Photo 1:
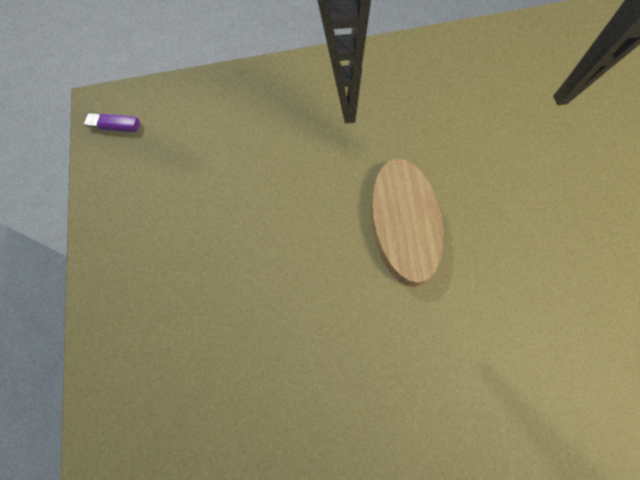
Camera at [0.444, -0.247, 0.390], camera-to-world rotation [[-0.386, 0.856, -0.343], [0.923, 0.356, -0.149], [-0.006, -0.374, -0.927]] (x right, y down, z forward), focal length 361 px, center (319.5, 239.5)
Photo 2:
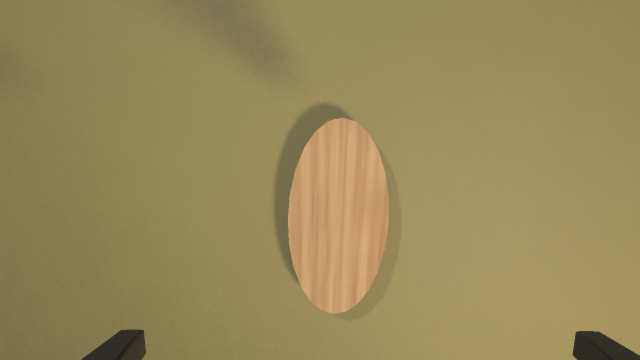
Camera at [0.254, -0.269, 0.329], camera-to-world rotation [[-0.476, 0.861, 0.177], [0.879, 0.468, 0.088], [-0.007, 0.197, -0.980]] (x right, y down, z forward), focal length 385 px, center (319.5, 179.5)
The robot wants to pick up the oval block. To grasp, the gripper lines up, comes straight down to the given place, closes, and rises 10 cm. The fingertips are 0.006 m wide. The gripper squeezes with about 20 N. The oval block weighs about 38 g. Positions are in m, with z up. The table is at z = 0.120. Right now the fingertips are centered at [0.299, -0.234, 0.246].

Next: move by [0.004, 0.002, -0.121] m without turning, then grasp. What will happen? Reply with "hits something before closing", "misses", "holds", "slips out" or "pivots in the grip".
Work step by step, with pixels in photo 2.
Open fingertips: [245, 215] and [431, 215]
Their height above the table: 0.006 m
Way in: clear.
The fingers overlap it by 0.008 m from their tips.
Width at the pads: 0.052 m
Once gripped, the pads press on it head-on.
Weight: about 38 g
Center of mass: [337, 216], 0.001 m horizontally from the middle of where it's gripped
The pads can hold that.
Answer: holds
